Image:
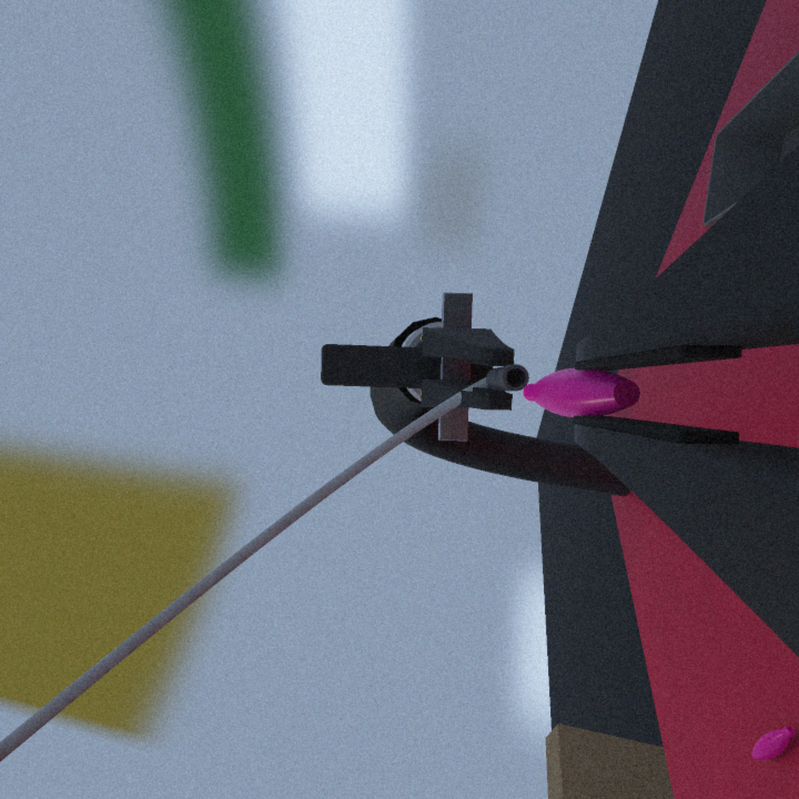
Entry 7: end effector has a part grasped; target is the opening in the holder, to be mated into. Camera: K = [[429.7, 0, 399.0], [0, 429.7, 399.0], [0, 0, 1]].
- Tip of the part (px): [531, 392]
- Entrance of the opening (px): [515, 377]
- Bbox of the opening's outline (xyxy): [506, 368, 525, 387]
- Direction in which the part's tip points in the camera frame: [-0.04, -0.02, 1.00]
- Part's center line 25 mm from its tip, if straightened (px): [563, 392]
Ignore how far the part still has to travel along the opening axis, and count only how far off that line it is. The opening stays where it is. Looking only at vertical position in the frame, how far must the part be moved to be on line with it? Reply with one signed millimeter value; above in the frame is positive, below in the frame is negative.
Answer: +5.0 mm
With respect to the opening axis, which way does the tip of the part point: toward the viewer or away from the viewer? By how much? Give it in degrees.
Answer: 0°
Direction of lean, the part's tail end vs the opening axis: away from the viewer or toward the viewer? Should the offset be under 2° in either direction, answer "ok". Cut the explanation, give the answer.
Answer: ok
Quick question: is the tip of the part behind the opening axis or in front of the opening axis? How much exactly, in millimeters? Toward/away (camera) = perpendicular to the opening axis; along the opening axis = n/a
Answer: 3.9 mm behind
